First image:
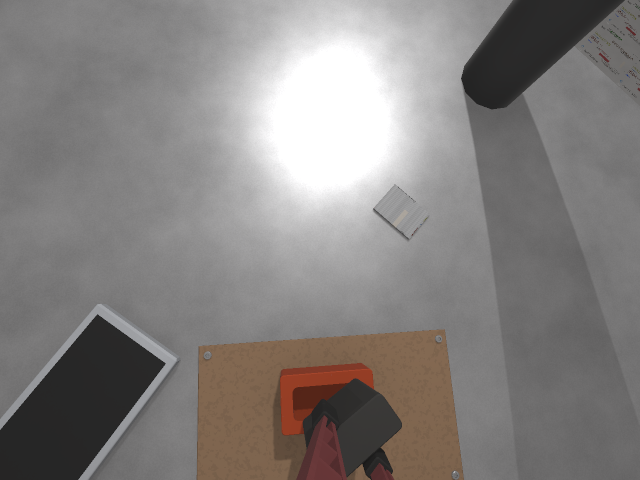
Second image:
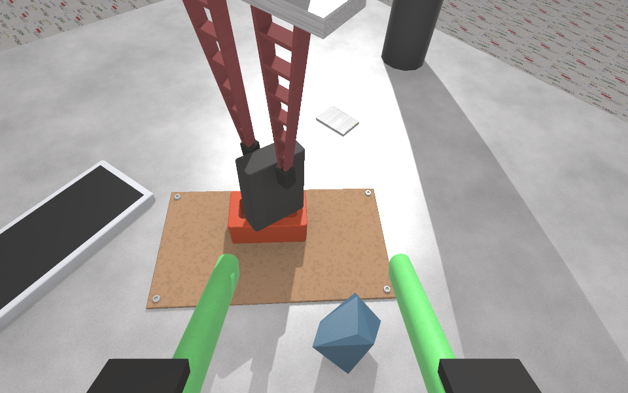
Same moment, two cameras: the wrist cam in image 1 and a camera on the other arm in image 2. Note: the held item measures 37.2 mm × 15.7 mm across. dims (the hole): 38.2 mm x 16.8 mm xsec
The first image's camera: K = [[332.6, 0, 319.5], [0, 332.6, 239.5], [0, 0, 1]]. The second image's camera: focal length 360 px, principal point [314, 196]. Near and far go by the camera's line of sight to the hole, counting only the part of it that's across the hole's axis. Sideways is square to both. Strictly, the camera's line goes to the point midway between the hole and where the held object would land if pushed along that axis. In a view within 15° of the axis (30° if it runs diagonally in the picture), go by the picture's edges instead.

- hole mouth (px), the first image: [328, 401]
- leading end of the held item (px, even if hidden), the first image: [337, 411]
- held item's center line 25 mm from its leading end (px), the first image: [345, 423]
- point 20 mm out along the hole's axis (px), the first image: [333, 412]
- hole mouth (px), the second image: [268, 207]
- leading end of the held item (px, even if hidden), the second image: [274, 211]
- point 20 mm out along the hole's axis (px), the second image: [266, 188]
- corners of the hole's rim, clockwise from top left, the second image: [239, 198], [296, 196], [297, 217], [238, 218]
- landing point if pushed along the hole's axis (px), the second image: [274, 213]
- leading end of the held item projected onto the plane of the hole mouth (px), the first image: [337, 410]
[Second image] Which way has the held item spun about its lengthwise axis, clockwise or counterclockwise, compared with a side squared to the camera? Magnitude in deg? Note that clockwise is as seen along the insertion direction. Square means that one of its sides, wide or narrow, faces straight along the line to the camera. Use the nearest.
29° counterclockwise
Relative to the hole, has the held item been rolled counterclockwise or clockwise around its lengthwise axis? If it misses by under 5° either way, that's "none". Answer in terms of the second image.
counterclockwise
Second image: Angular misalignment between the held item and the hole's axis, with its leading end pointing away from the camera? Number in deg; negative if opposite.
-4
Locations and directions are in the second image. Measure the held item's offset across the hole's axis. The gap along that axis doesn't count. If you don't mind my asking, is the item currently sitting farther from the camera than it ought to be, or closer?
closer
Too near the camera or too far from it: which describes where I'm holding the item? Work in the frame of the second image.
Too near the camera.
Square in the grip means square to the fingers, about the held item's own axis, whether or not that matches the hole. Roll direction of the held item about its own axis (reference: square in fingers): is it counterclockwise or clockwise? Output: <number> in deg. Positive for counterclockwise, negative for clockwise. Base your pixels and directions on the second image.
-15
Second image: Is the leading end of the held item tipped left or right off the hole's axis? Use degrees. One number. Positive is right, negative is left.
0
